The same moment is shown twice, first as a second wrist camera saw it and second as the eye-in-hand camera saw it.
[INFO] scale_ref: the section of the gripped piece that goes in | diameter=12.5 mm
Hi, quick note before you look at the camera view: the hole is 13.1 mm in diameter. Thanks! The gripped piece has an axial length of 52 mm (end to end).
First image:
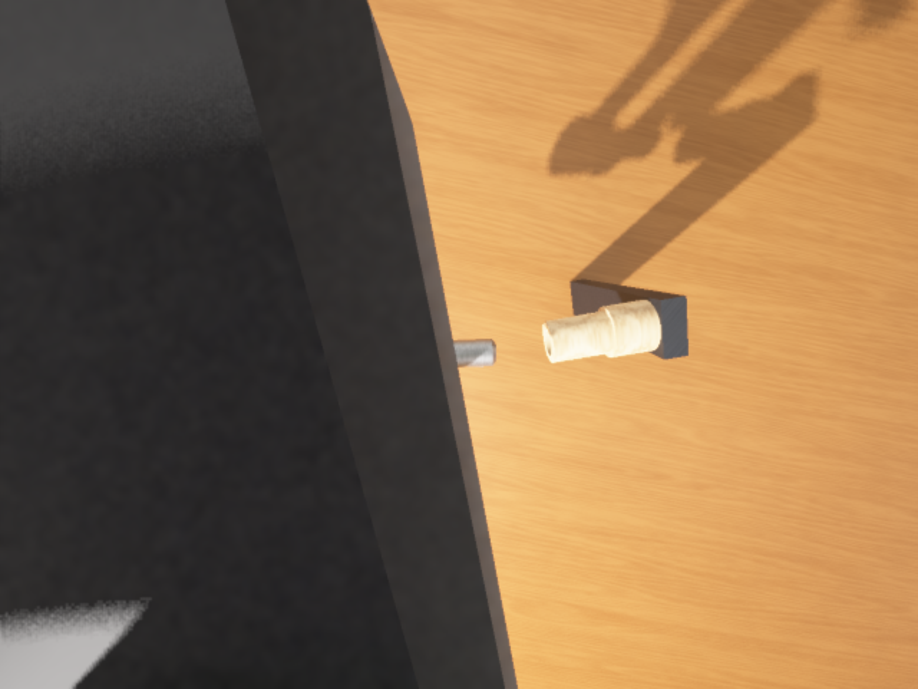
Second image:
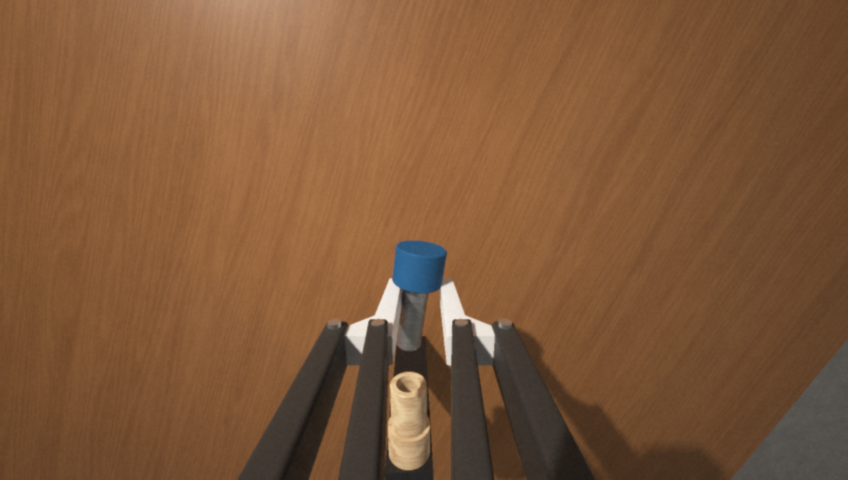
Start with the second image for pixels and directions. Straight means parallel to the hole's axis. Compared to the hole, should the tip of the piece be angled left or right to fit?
Right.
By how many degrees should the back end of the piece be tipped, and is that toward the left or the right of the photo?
8°, toward the left.
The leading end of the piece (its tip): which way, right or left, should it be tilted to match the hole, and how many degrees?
Right, 8°
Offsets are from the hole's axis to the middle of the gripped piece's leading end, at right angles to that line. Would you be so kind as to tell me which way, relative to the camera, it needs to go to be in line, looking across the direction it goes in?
Away from the camera
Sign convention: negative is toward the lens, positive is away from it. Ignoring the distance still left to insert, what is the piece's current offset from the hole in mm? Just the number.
-2.5
